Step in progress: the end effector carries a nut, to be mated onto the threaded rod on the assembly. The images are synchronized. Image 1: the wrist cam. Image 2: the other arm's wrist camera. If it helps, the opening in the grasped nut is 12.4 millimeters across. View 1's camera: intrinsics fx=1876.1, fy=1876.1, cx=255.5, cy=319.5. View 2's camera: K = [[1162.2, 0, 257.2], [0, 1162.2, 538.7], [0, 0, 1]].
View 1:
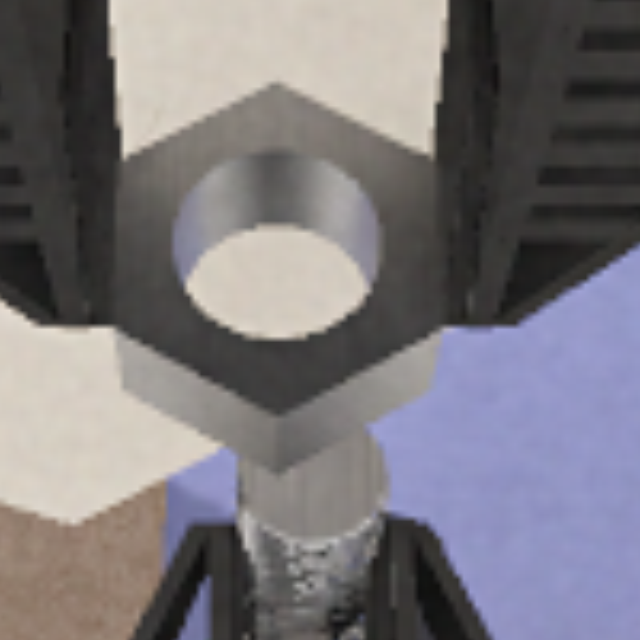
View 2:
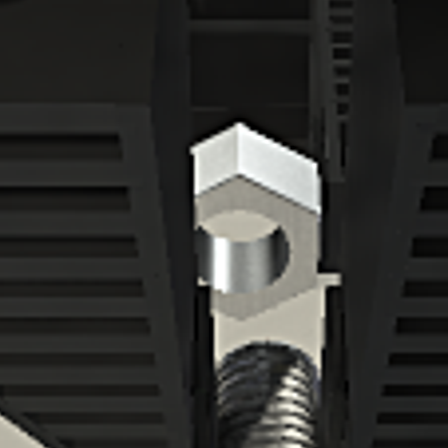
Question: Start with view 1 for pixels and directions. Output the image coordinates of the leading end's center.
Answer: (276, 312)
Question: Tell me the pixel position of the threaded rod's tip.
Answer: (313, 473)
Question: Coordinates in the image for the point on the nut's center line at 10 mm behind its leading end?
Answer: (277, 243)
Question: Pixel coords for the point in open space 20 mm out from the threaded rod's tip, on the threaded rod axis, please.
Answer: (322, 350)
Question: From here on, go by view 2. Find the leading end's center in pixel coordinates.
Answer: (239, 253)
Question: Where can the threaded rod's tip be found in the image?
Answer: (266, 381)
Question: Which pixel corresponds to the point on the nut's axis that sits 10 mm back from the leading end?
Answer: (239, 203)
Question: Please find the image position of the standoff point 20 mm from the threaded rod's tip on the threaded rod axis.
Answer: (265, 272)
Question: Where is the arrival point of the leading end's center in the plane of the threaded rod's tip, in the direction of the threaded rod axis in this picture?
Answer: (237, 383)
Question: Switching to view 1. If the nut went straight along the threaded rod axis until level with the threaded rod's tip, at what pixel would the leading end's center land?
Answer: (271, 469)
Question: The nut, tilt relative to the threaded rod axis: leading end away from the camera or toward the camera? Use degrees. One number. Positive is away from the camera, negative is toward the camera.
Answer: 4.7
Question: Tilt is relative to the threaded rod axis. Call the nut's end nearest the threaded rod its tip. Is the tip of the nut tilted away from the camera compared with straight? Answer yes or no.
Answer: yes
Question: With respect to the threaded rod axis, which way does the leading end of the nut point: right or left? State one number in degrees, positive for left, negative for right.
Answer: -0.1
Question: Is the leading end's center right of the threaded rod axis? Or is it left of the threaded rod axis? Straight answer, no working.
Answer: left
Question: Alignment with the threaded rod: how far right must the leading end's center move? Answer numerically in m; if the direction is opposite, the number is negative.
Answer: 0.0032
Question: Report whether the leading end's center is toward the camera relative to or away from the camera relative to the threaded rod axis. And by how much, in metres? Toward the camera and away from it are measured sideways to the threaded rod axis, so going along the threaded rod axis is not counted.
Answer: away, 0.0002 m
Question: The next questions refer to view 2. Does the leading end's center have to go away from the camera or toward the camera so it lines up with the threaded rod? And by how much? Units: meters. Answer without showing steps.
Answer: toward, 0.0004 m
